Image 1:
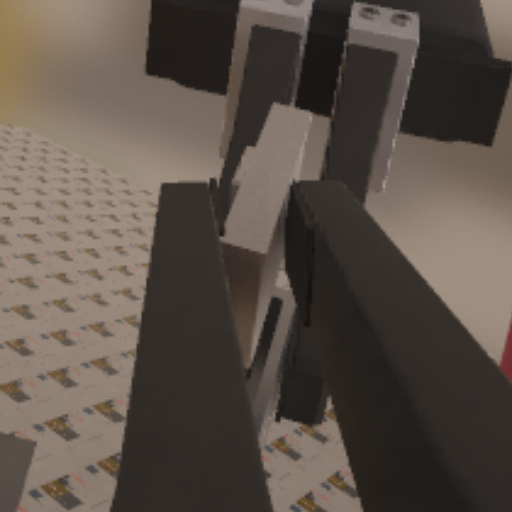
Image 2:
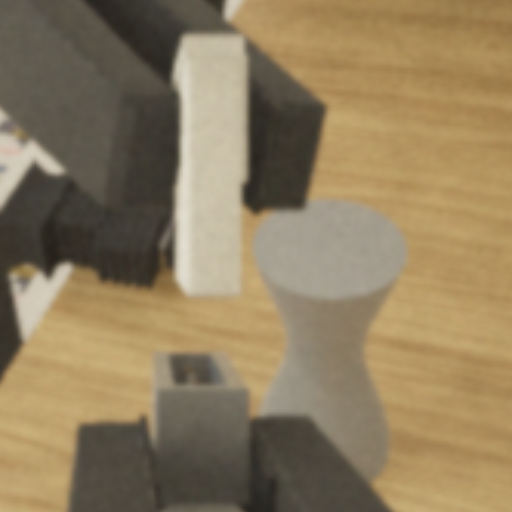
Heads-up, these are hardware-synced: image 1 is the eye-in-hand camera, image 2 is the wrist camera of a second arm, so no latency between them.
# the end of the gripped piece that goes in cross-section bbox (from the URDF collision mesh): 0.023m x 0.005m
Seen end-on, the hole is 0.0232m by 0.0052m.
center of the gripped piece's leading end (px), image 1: (254, 291)
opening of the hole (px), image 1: (246, 362)
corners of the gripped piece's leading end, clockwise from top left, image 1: (259, 224), (291, 233), (249, 371), (211, 359)
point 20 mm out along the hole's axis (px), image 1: (257, 271)
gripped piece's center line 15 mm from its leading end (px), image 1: (263, 219)
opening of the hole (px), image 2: (194, 367)
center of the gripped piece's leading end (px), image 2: (206, 288)
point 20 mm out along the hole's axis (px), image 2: (193, 180)
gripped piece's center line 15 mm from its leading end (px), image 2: (205, 142)
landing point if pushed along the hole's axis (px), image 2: (206, 375)
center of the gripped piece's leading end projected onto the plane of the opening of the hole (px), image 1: (250, 328)

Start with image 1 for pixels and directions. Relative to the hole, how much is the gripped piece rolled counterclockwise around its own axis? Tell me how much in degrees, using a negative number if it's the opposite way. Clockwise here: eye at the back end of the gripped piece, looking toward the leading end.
0

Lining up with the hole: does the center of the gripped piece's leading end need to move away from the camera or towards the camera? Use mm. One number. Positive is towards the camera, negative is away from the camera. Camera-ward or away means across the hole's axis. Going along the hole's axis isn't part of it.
5.3

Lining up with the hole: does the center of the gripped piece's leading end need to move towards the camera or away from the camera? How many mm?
5.3 mm towards

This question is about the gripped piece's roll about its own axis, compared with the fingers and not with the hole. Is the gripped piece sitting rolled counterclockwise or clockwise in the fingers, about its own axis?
clockwise

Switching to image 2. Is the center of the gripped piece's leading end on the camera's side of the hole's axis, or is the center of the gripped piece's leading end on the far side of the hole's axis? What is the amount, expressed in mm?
5.2 mm to the camera's side
